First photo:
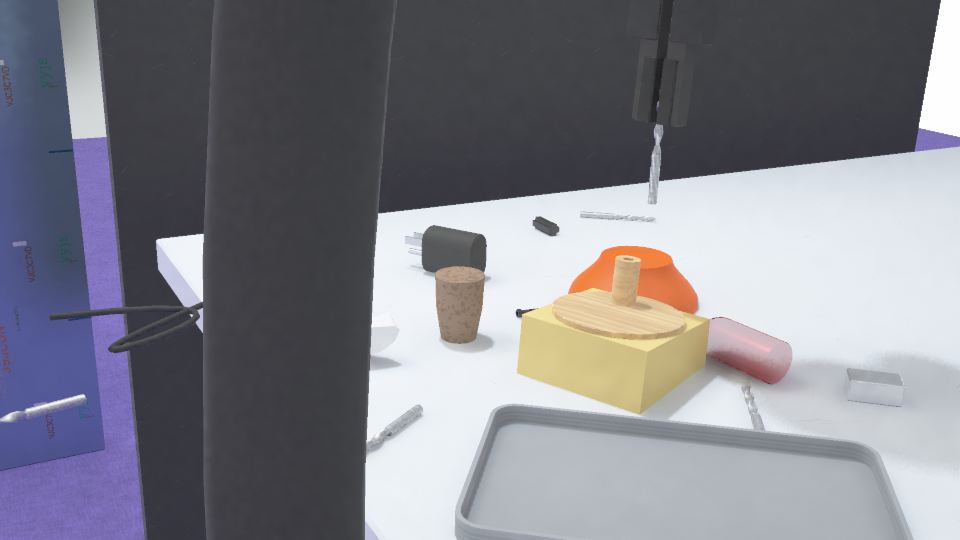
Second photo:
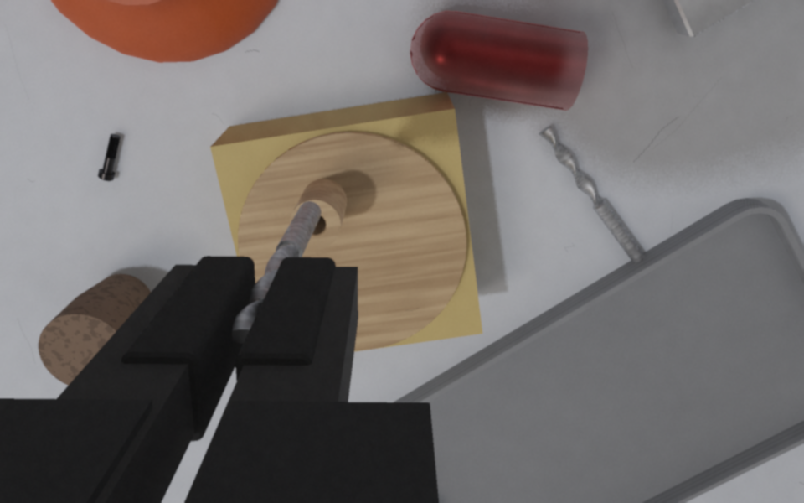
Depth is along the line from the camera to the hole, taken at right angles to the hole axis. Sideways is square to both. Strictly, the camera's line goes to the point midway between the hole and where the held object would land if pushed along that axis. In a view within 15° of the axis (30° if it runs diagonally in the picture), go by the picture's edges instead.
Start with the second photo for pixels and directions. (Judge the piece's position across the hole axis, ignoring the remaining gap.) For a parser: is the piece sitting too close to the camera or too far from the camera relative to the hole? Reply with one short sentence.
It is too close to the camera.
